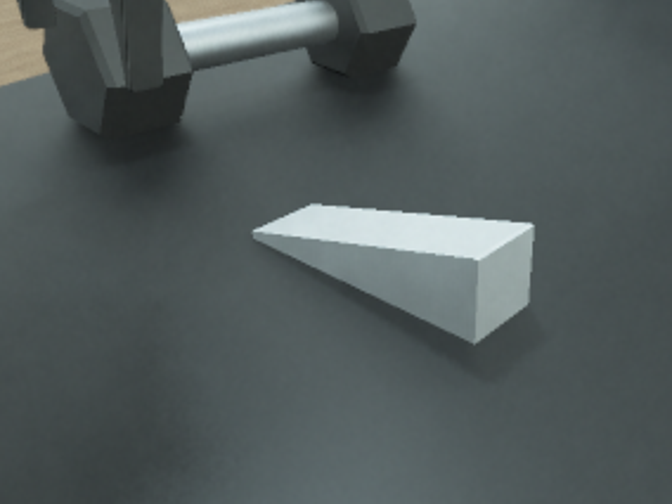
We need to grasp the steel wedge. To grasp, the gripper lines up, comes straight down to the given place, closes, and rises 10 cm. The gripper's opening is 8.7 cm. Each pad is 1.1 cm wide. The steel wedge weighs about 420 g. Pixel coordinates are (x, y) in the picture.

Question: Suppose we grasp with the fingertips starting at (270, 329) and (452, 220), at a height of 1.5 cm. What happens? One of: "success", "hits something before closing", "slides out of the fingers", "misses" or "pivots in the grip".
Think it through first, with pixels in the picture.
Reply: Way in: clear.
The fingers overlap it by 0.7 cm from their tips.
Width at the pads: 2.9 cm
Once gripped, the pads press on it head-on.
Weight: about 420 g
Center of mass: (414, 257), 0.2 cm horizontally from the middle of where it's gripped
The pads can hold that.
Answer: success
